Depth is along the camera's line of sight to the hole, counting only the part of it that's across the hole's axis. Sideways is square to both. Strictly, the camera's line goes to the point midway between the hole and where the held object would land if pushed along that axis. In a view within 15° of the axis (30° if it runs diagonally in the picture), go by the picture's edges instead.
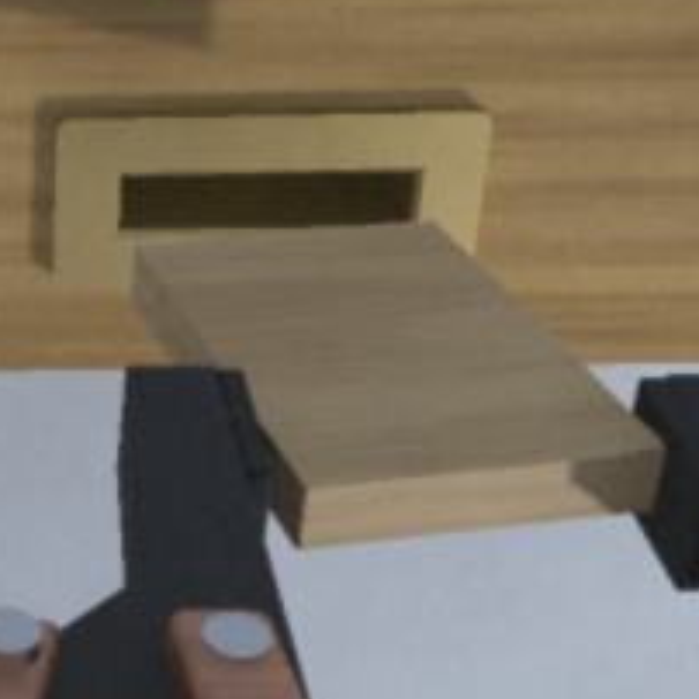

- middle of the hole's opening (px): (266, 203)
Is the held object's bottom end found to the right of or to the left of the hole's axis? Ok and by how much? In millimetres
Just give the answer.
0.6 mm left
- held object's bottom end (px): (282, 259)
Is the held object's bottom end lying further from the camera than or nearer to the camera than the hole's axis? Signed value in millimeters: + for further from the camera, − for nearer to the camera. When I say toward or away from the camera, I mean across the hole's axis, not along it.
-3.0
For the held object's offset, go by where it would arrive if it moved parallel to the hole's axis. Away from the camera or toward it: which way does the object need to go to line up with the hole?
away
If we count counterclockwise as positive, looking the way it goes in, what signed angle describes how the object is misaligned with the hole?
-2.0°
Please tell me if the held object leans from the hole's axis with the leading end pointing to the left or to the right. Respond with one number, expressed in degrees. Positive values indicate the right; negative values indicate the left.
-11.2
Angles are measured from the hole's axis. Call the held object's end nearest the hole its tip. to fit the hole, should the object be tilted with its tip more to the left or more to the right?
right
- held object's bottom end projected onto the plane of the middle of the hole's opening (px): (252, 182)
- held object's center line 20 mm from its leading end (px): (369, 363)
